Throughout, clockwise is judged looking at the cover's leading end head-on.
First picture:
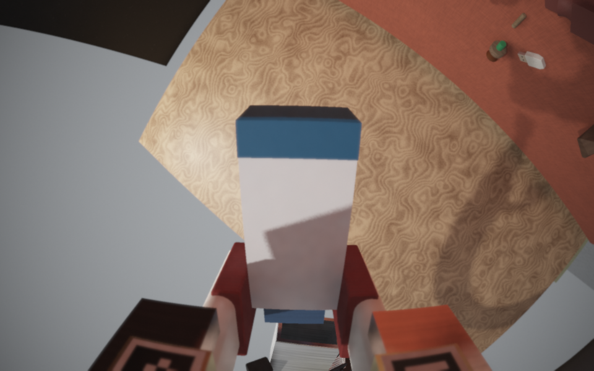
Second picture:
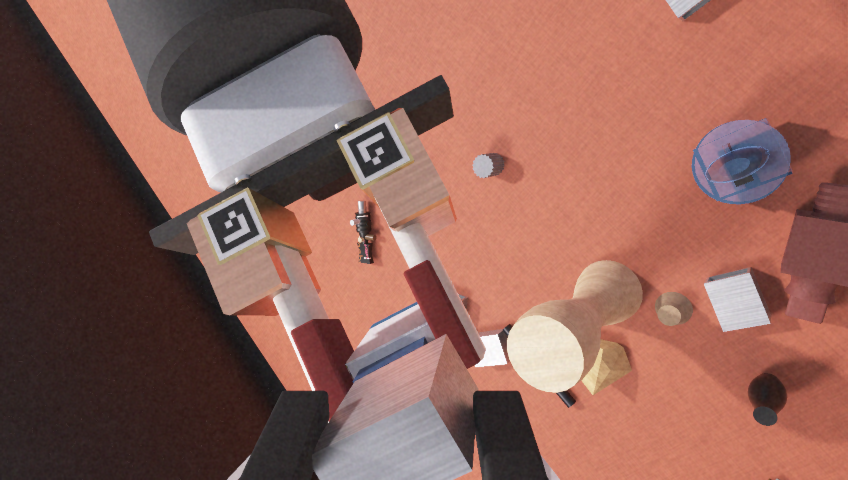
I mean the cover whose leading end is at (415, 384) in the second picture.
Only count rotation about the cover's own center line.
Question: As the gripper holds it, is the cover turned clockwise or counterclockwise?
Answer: Clockwise
